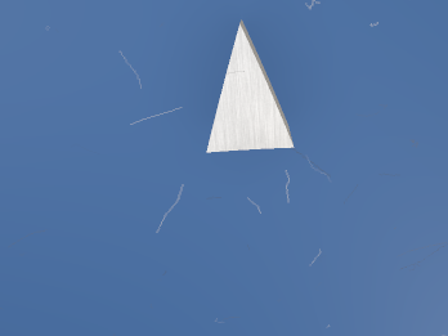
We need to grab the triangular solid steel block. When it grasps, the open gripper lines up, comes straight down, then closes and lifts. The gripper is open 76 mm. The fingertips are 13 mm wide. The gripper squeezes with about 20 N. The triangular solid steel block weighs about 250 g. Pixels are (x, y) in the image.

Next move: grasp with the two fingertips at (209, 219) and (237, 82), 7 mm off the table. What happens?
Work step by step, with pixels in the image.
Way in: a finger hits the triangular solid steel block at (249, 93).
Answer: A finger hits the triangular solid steel block on the way in.
